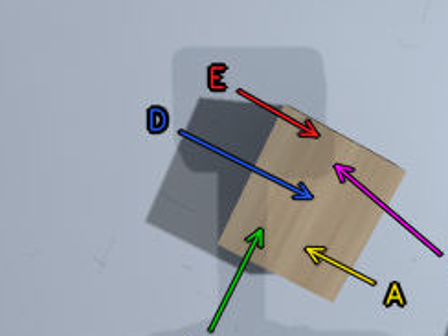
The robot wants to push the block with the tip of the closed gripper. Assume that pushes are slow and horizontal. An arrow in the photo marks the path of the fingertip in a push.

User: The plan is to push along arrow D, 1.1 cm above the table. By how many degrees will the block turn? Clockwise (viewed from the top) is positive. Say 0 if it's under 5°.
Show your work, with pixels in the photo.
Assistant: The push goes from [180, 132] to [310, 197].
In the photo, it goes mostly right.
The center of mass is at [310, 200].
The push's line passes through the center of mass.
Pushing right, through the center of mass, slides it with almost no turn.
Answer: 0
